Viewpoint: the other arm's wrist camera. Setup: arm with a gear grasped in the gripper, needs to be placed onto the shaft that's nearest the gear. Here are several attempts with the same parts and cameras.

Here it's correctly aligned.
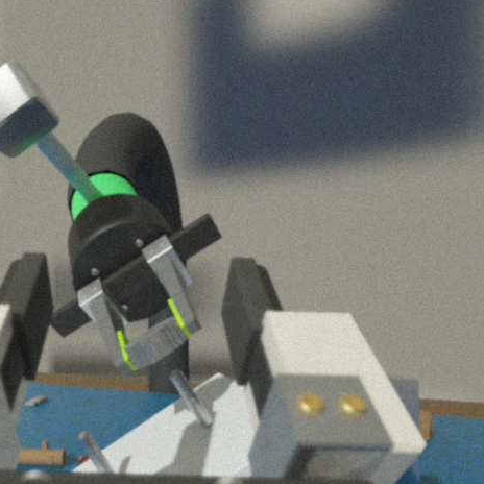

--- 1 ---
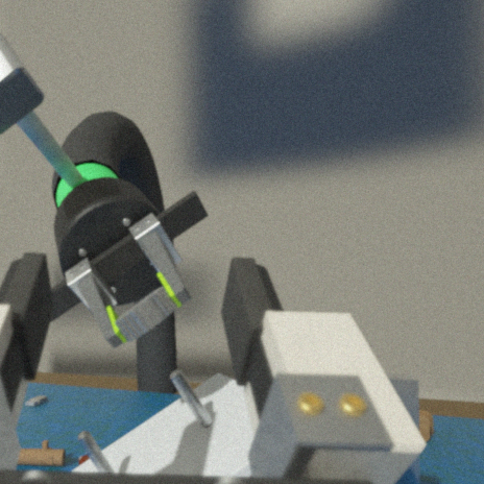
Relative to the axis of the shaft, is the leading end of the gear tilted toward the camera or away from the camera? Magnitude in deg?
0.8° away
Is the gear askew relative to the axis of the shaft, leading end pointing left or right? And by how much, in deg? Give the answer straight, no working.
4.5° right
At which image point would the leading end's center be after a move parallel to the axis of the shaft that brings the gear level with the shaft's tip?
[181, 368]

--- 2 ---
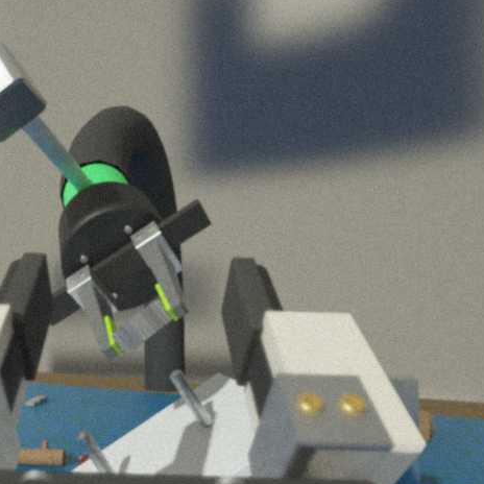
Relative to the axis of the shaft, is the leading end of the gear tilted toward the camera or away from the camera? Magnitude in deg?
7.2° toward
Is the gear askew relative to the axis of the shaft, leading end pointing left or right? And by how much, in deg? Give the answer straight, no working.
5.9° right
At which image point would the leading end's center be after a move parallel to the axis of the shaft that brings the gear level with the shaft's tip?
[173, 373]

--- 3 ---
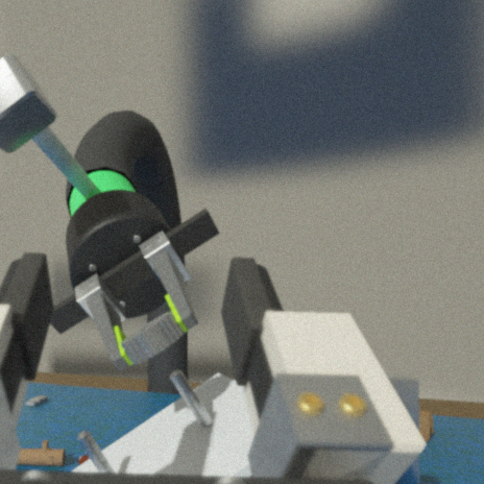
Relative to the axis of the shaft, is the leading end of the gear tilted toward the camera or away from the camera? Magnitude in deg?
0.0°
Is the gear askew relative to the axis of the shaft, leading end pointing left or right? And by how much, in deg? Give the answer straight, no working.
0.2° right
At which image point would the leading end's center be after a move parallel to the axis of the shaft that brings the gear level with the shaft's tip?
[174, 372]

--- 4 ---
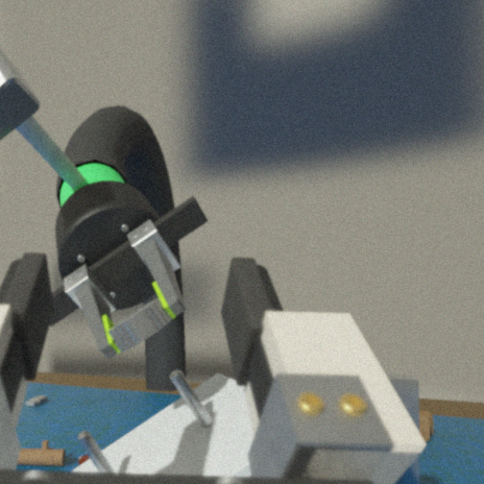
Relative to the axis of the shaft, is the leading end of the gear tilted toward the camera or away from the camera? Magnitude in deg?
0.1° toward
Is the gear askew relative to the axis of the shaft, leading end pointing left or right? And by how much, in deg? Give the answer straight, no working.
1.1° right
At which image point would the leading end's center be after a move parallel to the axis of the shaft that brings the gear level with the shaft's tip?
[171, 374]

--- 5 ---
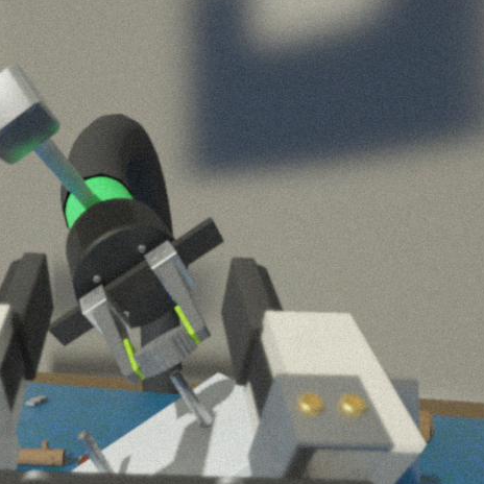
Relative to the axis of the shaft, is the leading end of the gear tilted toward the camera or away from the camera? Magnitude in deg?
1.6° toward
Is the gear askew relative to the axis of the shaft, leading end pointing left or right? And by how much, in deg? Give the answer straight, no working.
1.4° left
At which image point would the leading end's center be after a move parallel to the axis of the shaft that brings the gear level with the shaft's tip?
[177, 371]

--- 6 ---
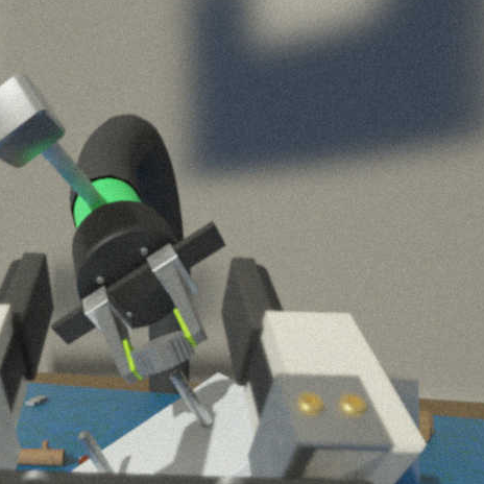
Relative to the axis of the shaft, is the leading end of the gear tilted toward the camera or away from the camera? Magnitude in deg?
0.6° toward
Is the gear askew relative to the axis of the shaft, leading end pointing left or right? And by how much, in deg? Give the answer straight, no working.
9.9° left
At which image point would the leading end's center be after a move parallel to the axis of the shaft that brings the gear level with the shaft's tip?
[172, 372]

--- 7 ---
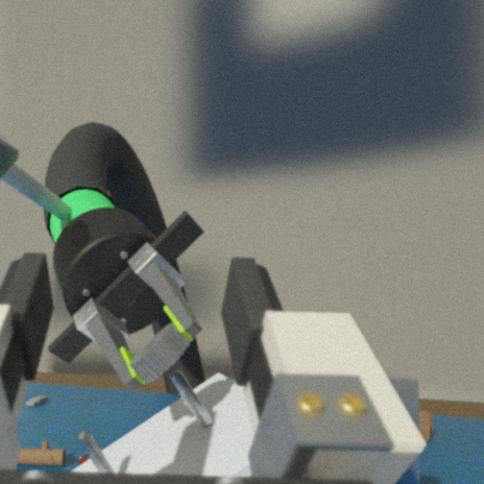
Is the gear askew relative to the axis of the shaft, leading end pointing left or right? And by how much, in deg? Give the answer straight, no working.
12.0° right
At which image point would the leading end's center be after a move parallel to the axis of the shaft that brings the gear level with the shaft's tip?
[175, 372]
